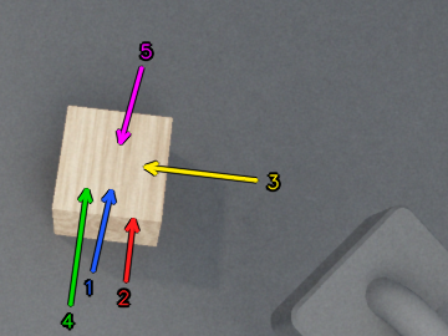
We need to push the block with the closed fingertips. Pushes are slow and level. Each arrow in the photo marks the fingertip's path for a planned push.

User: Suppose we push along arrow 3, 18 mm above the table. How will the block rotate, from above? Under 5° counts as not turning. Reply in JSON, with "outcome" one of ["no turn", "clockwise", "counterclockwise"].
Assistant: {"outcome": "counterclockwise"}
